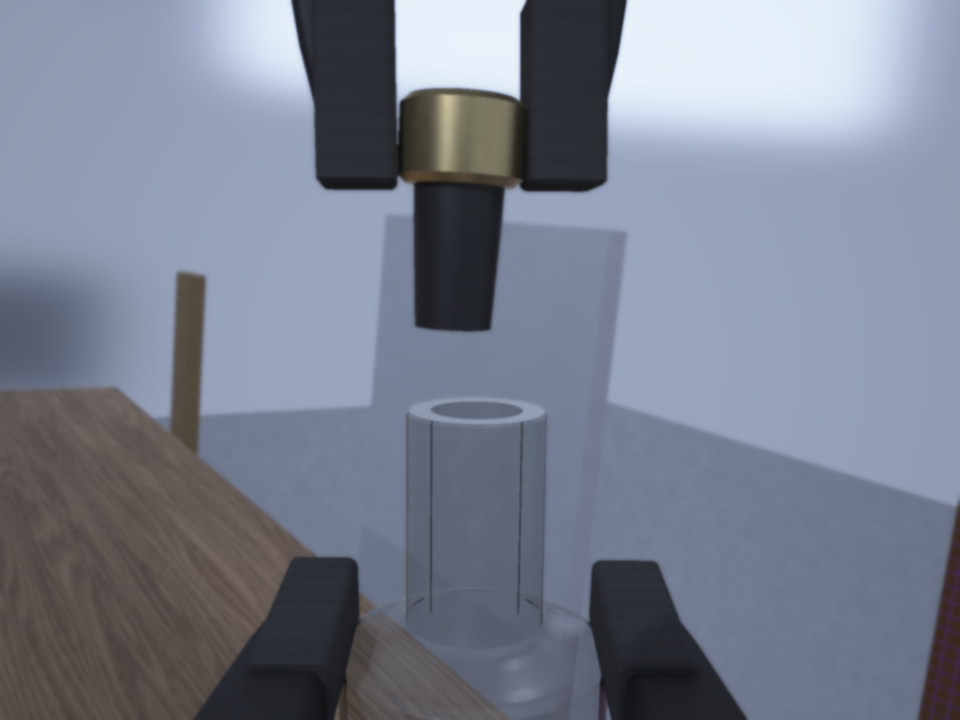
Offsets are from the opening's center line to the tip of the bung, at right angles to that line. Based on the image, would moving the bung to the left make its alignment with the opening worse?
Yes
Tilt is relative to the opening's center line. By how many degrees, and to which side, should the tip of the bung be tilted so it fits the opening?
2.2° to the right
